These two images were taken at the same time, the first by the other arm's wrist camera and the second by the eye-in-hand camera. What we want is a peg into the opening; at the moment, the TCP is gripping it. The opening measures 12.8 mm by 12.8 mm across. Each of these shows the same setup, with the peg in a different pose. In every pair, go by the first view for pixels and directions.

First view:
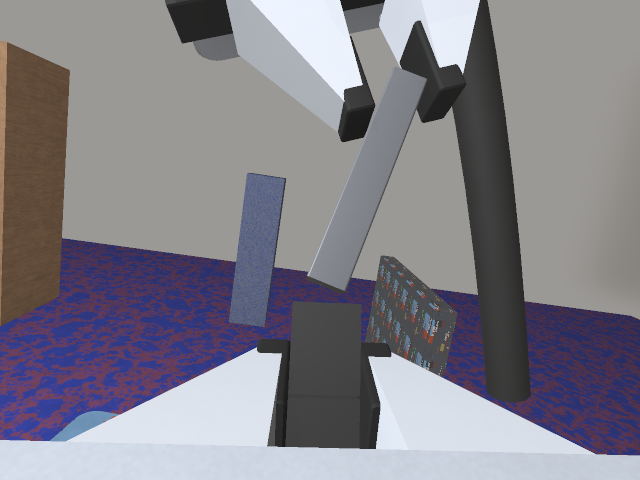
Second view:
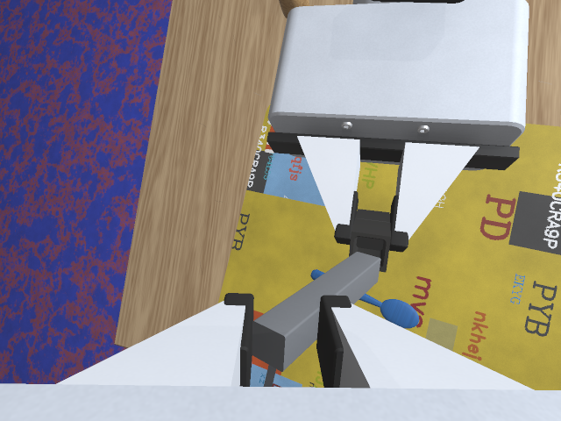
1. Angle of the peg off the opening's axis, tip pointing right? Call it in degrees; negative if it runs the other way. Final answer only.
-20
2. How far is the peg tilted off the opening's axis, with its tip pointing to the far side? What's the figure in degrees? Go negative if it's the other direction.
-1
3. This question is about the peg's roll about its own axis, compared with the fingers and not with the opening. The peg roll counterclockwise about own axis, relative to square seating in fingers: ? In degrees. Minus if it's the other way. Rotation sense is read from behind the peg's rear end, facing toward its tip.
-1
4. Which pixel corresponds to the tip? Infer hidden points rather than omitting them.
(325, 285)
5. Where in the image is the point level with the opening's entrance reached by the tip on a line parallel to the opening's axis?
(324, 305)

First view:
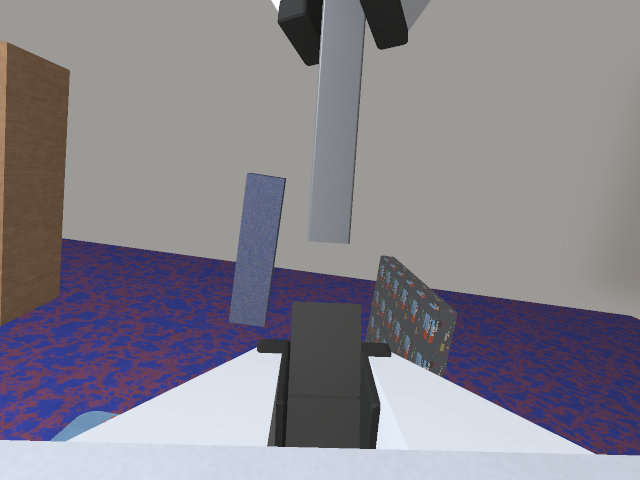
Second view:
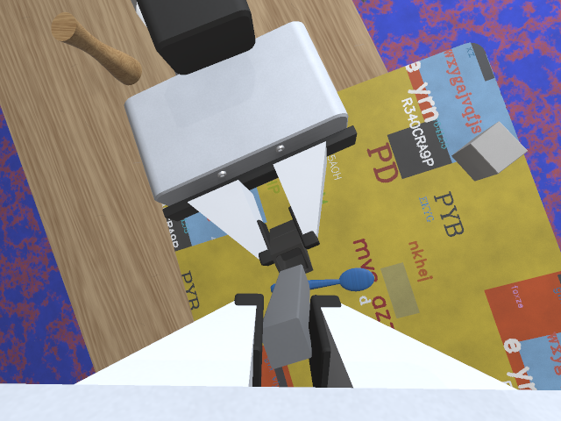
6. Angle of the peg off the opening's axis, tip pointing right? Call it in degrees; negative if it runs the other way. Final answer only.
-2
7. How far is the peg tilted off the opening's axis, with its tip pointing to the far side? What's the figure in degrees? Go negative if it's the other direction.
15
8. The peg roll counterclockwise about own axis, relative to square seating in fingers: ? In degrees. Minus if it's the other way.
21
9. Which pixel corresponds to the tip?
(328, 241)
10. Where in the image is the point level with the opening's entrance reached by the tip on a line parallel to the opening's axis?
(326, 304)

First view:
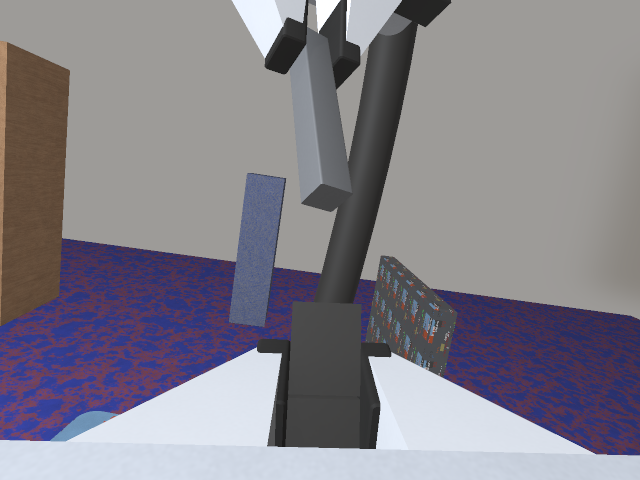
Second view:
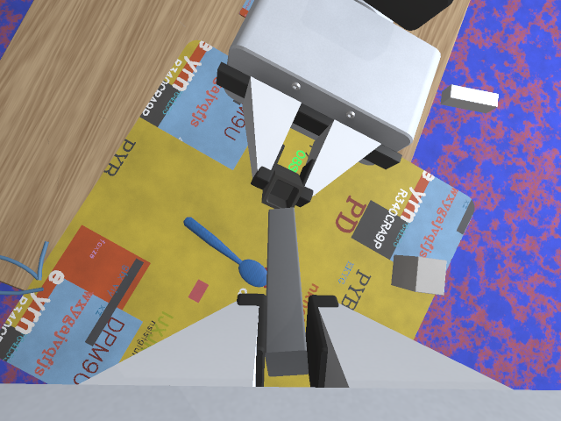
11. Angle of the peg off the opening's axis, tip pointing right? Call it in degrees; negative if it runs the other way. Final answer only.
8
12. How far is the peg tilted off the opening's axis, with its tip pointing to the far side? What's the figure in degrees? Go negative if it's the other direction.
-15
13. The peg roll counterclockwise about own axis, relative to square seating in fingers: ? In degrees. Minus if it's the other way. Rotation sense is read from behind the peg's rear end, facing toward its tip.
8
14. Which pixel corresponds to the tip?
(326, 198)
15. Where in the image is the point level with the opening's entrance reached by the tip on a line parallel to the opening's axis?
(323, 305)

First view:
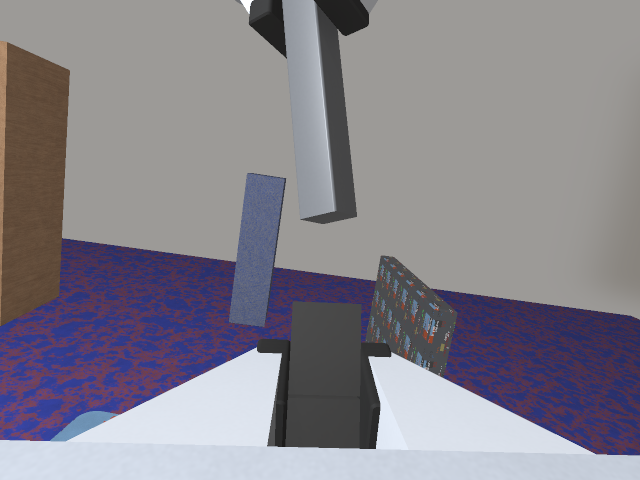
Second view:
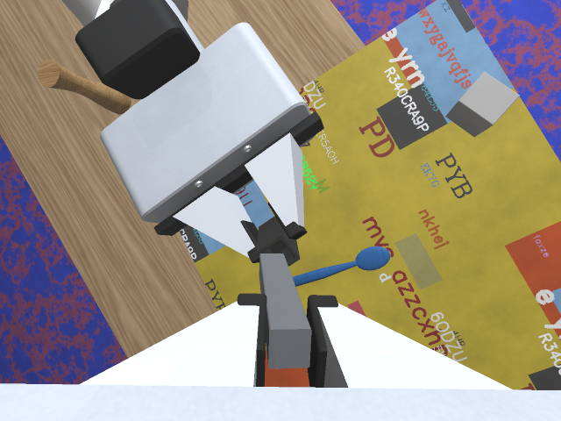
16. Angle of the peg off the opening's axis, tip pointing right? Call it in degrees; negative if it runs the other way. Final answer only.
7
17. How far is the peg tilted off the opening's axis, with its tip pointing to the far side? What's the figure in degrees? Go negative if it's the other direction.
4
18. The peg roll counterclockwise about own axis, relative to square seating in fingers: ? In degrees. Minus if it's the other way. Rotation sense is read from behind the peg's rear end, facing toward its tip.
0
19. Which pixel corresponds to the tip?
(329, 218)
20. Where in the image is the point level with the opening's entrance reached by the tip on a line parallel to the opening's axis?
(326, 303)
